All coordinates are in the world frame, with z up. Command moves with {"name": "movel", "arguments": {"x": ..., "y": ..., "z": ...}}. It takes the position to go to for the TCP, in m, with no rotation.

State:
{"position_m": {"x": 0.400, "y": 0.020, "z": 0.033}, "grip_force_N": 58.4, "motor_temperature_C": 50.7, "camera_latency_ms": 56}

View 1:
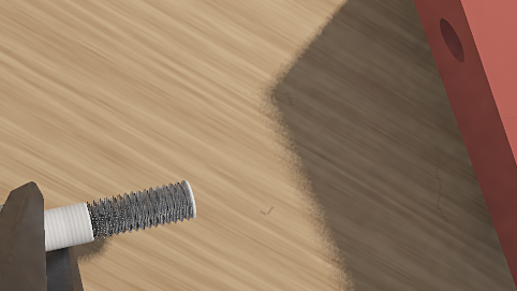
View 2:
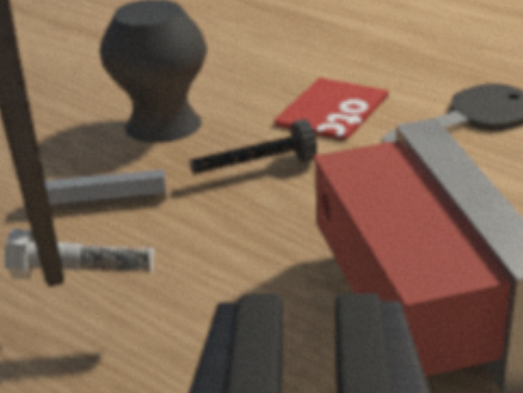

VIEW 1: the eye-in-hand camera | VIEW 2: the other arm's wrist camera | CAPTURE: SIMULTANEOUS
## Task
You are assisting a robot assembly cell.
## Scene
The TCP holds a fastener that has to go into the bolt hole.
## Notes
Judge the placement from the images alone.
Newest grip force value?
58.4 N
